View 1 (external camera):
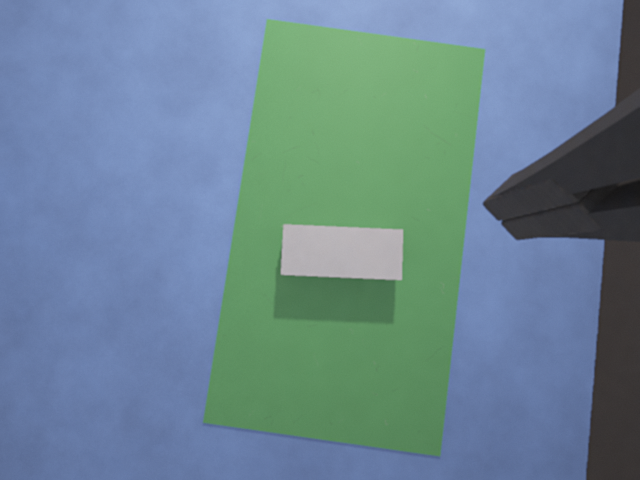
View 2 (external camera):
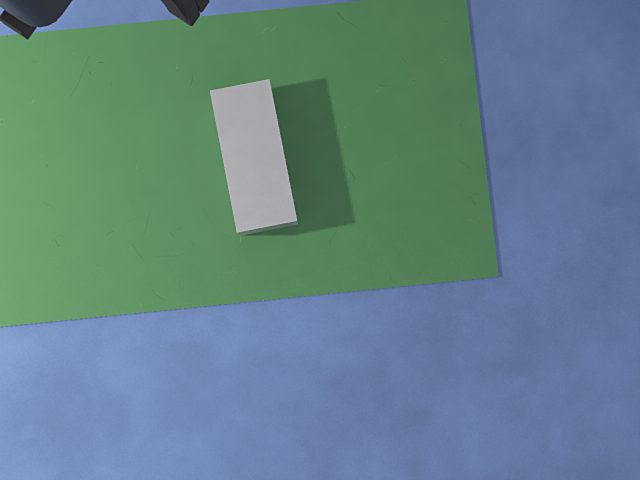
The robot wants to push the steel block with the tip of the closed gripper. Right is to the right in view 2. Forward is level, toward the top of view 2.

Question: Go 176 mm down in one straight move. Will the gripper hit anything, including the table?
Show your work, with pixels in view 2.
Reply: Path of the gripper's tip: (188, 5) to (230, 102)
Height above the table: 211 mm to 35 mm
Nothing is in the way.
Answer: No.
